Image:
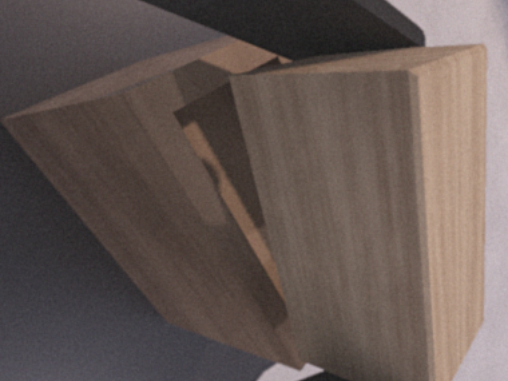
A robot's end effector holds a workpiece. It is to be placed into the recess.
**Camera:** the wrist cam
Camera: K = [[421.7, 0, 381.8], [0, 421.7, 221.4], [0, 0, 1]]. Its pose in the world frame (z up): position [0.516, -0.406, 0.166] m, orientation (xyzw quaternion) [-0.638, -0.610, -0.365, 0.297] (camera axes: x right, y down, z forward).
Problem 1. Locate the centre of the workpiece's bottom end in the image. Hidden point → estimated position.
(313, 210)
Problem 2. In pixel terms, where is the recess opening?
(292, 206)
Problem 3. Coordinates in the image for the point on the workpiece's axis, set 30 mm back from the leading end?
(456, 235)
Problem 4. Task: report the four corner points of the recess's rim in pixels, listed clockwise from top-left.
(172, 112), (277, 55), (364, 261), (305, 337)
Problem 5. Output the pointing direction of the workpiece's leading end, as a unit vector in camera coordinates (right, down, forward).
[-0.86, -0.15, 0.49]
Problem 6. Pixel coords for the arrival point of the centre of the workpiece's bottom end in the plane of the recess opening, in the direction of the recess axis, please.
(279, 208)
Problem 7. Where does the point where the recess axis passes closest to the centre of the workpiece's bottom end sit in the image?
(326, 208)
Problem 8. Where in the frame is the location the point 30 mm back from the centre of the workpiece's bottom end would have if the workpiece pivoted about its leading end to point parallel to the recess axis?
(452, 220)
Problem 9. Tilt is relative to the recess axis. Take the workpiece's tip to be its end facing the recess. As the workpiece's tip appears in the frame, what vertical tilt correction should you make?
Tip tilted down
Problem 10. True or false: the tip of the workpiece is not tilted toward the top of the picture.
False
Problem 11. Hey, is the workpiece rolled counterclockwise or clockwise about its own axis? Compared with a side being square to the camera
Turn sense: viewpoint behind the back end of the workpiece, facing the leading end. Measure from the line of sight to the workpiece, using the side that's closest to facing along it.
counterclockwise
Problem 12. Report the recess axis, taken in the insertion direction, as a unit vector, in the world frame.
[0.00, 0.00, -1.00]
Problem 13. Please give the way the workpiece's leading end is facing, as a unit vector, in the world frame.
[-0.09, -0.07, -0.99]
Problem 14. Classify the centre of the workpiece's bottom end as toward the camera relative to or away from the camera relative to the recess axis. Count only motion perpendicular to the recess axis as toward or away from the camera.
toward
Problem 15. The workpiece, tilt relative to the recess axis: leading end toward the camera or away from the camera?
toward
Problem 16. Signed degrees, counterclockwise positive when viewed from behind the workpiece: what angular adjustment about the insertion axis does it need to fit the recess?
+11.4
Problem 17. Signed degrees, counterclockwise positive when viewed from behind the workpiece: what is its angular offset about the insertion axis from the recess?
-11.4
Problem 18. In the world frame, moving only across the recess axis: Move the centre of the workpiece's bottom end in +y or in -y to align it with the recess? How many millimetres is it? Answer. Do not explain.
+y, 4 mm
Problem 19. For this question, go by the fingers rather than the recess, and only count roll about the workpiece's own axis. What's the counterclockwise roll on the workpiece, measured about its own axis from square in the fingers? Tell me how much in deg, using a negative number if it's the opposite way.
25.8
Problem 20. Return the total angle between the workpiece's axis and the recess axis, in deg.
6.5°
